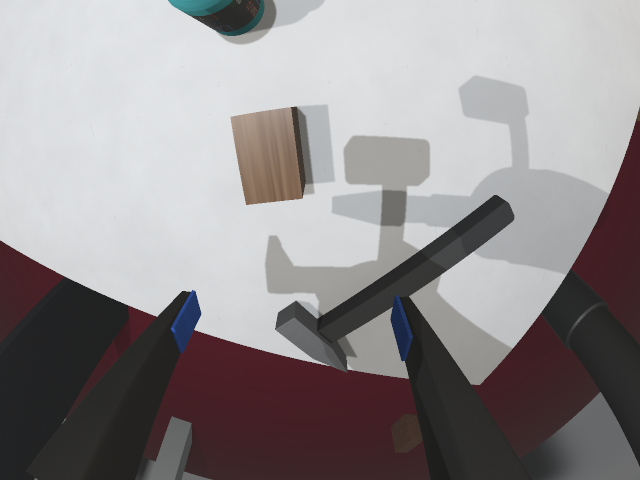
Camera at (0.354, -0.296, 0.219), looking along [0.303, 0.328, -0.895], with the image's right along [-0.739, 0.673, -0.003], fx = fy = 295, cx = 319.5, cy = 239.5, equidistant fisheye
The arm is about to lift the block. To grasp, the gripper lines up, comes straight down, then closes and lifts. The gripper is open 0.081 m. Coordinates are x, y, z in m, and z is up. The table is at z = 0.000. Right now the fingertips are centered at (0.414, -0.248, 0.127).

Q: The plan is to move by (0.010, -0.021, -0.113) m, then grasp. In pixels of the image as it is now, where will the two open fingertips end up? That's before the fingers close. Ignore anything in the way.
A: (224, 198) and (331, 198)

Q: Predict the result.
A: It slips out as the fingers close.

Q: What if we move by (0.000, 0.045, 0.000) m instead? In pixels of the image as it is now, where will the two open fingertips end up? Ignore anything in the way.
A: (275, 359) and (440, 355)

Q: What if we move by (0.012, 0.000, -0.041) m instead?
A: (212, 267) and (359, 270)

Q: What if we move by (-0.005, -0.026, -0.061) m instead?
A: (206, 203) and (348, 203)

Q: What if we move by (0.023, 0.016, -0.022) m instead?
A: (213, 315) and (365, 320)
